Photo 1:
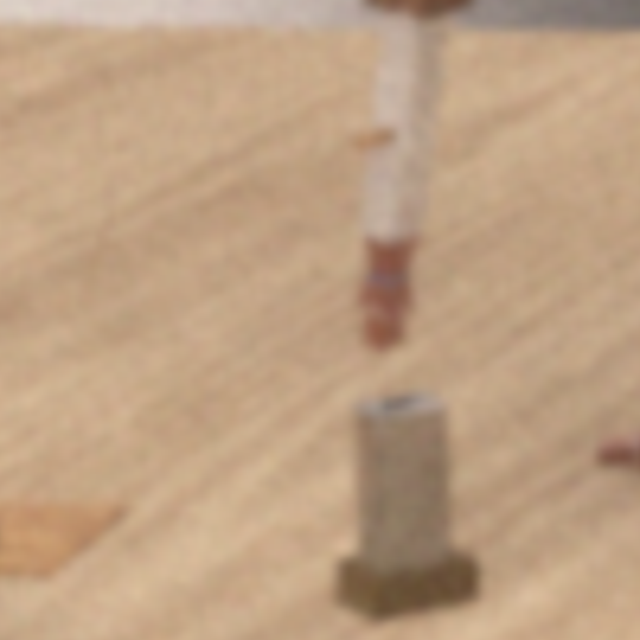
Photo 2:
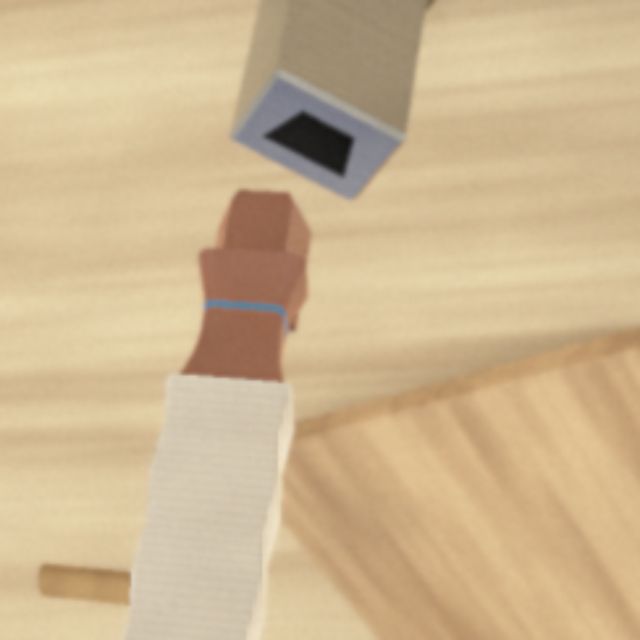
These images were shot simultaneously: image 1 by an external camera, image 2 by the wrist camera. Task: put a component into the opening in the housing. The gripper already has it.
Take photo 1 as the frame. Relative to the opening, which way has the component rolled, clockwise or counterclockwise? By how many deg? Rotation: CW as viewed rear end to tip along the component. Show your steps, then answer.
Across its tip, its midline runs from (371,343) to (388,348)
Matched to the opening, that would run from (375,342) to (384,349)
So it's rolled about 30° counterclockwise
Final answer: Counterclockwise, 30°
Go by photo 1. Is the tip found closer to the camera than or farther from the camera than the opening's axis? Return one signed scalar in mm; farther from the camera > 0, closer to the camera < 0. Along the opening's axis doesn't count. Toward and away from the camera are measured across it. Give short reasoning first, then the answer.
Photo 1: tip at (379,345), opening at (400,402)
Photo 2: tip at (265,203), opening at (315,140)
Let g be the gap along the axis, d the offset away from photo 1's camera, and s the offset to the right in photo 1
s ≈ -2.5 mm
In photo 1 it looks 7.6 mm out along the axis: 0.97 g + 0.24 d = 7.6
In photo 2 it looks -2.6 mm across the axis (right is positive): 0.73 d + 0.68 s = -2.6
Solving: g = 8.1 mm, d = -1.2 mm
Final answer: -1.2
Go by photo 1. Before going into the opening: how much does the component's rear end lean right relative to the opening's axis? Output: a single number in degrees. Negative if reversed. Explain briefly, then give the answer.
Tip at (379,345)
30 mm back along its center line: (404,131)
If it were straight, that would be at (371,126)
The difference has a component of 32.0 px right
At about 7.52 px/mm, that's 32.0 / 7.52 = 4.3 mm
Its rear end leans asin(4.3 / 30) = 8° that way, so its tip points left
Final answer: 8
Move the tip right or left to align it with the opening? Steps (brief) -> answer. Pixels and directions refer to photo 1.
Tip at (379,345), opening at (400,402)
Gap along the axis ≈ 8.2 mm
Pushed straight in, it lands at (382,405)
Its miss has a component of 18.5 px left
Scale that way ≈ 7.47 px/mm
Offset = 18.5 / 7.47 = 2.5 mm
Final answer: Right
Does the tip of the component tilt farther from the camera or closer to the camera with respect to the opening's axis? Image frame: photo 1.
Farther
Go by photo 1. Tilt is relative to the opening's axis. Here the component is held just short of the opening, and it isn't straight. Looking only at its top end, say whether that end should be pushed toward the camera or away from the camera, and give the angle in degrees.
Away from the camera, 6°
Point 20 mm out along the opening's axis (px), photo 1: (395,256)
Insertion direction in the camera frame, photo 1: [0.03, 1.00, 0.06]
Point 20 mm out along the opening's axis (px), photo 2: (277,344)
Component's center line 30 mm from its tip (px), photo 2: (199,591)
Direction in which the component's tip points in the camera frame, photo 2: [0.17, -0.91, 0.39]
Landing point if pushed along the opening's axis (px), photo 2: (282,124)
